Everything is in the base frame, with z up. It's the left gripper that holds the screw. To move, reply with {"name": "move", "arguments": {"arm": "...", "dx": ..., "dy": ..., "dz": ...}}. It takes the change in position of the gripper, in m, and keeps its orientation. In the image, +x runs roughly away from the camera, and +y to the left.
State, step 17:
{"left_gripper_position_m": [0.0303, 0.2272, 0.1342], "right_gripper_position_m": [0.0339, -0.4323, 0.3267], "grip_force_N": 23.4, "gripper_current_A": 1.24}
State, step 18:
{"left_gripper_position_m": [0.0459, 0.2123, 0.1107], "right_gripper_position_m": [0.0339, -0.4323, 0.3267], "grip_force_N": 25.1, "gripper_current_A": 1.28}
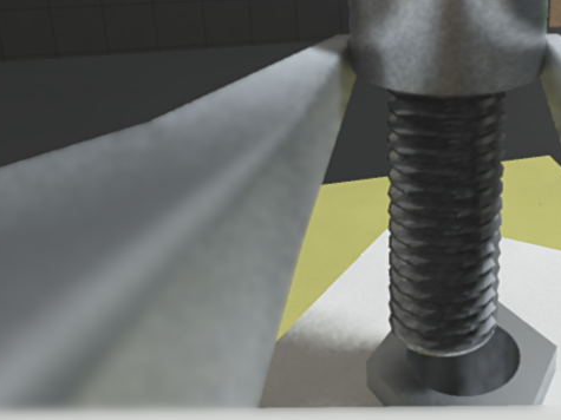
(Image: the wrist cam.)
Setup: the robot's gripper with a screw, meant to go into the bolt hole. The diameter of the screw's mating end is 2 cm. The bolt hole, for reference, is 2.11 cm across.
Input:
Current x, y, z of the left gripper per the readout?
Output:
[0.0459, 0.2123, 0.1107]

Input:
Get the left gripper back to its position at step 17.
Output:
{"name": "move", "arguments": {"arm": "left", "dx": -0.0156, "dy": 0.0149, "dz": 0.0235}}

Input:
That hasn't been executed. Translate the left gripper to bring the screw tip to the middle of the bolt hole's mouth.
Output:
{"name": "move", "arguments": {"arm": "left", "dx": -0.0002, "dy": -0.0038, "dz": -0.0065}}
